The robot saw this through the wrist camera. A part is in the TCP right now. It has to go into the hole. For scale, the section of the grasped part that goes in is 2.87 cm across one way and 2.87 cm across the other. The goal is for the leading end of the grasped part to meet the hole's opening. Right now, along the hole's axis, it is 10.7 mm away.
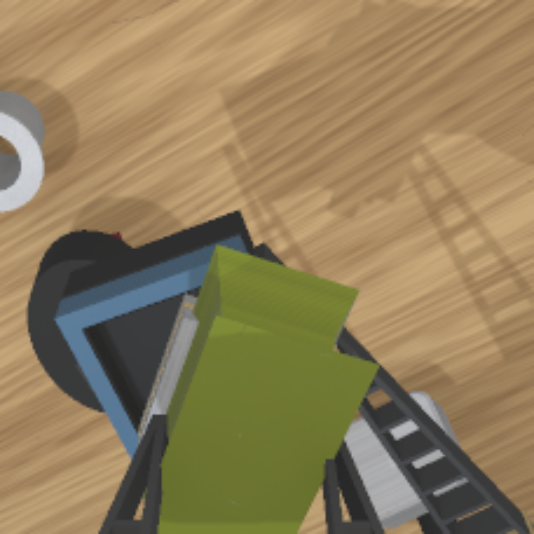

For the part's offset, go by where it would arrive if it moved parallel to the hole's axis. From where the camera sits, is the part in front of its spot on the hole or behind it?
in front
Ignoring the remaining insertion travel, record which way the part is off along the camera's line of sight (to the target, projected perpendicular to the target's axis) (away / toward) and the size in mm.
Toward, 4.4 mm
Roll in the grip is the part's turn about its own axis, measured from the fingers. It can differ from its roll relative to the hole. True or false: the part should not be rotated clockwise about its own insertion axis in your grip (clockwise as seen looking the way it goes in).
True
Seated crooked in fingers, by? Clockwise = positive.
+19°
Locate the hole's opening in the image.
(185, 368)
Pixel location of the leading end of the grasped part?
(235, 378)
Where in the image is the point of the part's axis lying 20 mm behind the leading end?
(237, 439)
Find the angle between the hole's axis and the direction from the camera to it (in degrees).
29
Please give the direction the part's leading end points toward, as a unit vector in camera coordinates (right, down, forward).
[-0.04, -0.56, 0.83]
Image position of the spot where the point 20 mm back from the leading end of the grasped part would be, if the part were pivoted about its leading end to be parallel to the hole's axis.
(235, 436)
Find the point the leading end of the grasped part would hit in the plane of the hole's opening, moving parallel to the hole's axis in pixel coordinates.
(235, 351)
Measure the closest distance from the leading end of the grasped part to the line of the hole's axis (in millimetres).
10.7
